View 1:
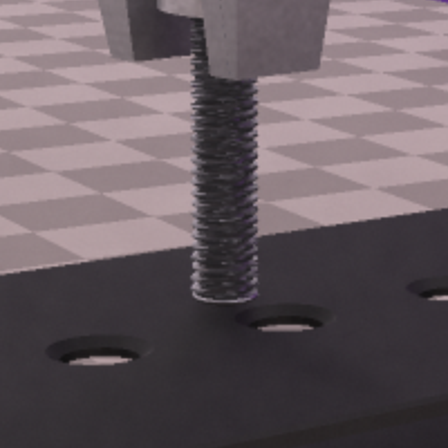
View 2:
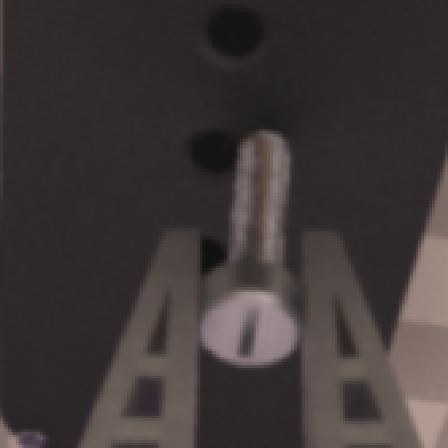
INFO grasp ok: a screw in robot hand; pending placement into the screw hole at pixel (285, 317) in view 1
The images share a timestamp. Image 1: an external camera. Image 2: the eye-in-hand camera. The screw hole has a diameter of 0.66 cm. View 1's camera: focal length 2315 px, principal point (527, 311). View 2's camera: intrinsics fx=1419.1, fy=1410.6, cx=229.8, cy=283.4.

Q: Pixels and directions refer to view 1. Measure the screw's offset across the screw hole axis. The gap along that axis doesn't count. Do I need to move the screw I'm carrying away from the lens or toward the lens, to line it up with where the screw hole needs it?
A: I need to move it toward the lens.
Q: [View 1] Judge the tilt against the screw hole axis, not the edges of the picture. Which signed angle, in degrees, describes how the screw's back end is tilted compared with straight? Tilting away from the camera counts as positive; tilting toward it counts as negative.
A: -2°
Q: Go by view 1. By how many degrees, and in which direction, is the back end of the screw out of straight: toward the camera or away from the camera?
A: 2°, toward the camera
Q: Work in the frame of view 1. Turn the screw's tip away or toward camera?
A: toward
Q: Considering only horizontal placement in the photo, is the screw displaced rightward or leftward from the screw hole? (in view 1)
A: It's displaced leftward.
